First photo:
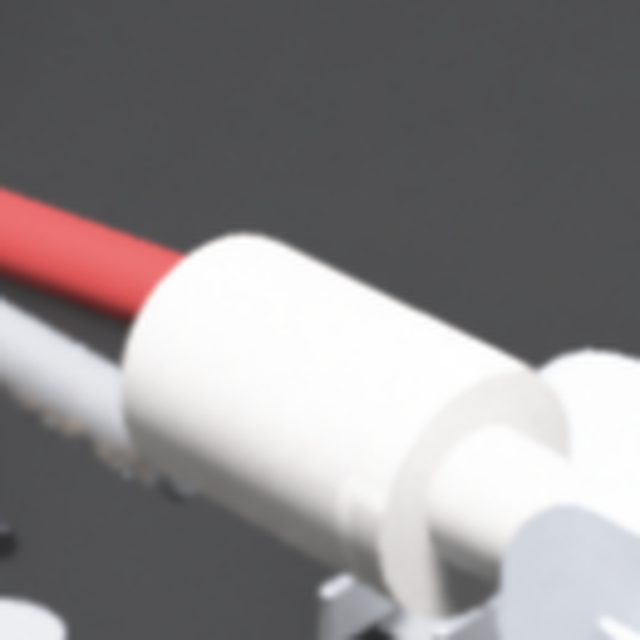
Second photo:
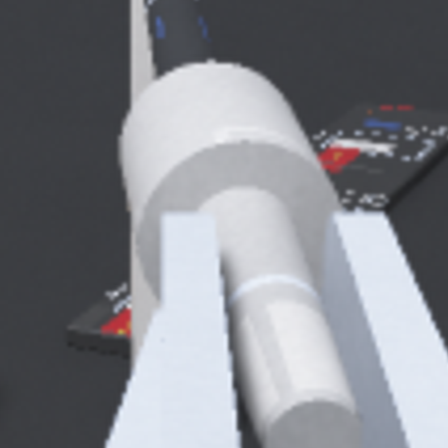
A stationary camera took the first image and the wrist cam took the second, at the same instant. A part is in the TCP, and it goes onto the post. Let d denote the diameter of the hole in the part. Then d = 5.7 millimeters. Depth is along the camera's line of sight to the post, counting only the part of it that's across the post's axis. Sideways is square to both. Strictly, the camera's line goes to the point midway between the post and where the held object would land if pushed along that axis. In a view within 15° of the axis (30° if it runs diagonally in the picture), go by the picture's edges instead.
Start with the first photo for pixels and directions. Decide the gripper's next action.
Swing the part's tail end 2.1° toward the viewer, pivoting on its leading end. Shift the part 6.2 mm toward the bottom of the picture and 5.9 mm away from the viewer. Then slide it straight on.
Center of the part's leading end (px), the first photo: [214, 355]
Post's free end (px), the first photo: [196, 464]
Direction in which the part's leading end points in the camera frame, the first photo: [-0.64, -0.34, 0.69]
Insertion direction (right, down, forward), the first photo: [-0.61, -0.34, 0.72]
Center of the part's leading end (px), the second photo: [209, 148]
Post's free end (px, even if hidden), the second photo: [222, 234]
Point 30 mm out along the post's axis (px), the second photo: [253, 378]
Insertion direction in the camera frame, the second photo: [-0.04, -0.29, 0.96]
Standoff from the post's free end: 2.4 mm
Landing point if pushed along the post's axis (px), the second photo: [207, 139]
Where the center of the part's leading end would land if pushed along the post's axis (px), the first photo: [188, 340]
